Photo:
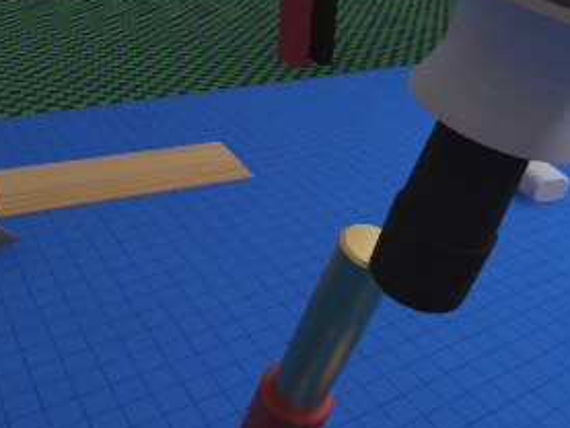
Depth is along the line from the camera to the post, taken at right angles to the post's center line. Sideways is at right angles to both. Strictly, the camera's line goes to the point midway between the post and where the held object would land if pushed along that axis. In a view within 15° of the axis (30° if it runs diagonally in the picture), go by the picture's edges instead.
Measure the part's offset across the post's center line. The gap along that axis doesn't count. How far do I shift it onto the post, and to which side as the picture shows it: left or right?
9 mm to the left

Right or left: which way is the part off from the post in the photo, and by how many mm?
Right, 9 mm

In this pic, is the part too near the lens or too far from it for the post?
Too near

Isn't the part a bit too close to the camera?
Yes

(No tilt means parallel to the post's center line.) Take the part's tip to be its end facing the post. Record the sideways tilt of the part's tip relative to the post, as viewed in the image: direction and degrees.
Right, 3.7°

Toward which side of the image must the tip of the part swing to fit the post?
Left

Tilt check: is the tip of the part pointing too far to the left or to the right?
right
